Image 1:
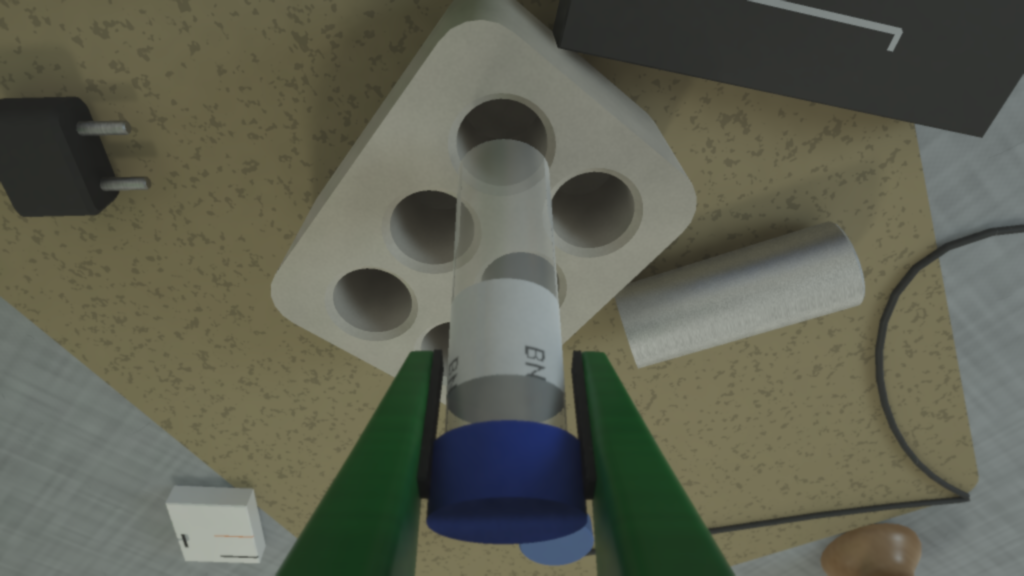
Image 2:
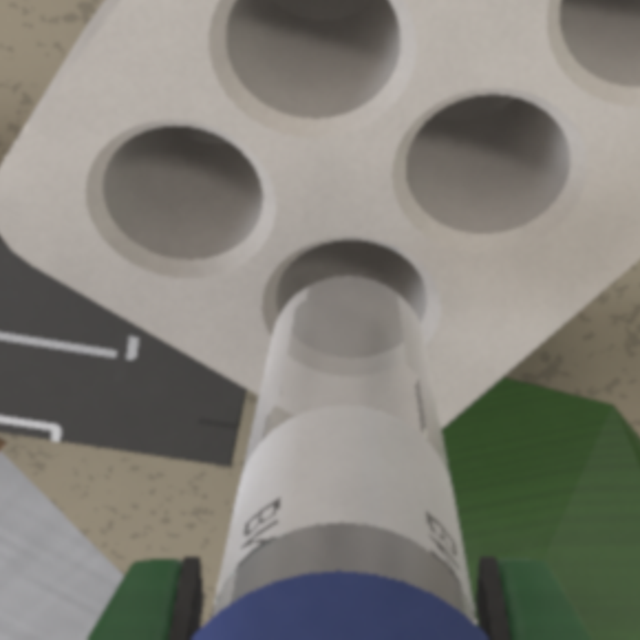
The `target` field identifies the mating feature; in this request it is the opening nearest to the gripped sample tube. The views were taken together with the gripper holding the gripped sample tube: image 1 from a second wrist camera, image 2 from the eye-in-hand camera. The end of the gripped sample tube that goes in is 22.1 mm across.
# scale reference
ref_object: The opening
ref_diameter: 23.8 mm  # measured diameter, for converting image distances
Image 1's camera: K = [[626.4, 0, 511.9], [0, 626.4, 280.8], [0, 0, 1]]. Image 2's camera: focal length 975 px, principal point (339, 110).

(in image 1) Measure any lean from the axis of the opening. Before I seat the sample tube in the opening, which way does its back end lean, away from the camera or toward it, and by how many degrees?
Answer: Away from the camera, by 19 degrees.
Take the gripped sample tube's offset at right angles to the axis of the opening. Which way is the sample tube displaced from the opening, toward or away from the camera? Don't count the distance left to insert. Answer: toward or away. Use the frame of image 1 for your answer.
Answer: away
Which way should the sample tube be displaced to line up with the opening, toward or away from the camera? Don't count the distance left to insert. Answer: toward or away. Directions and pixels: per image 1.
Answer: toward
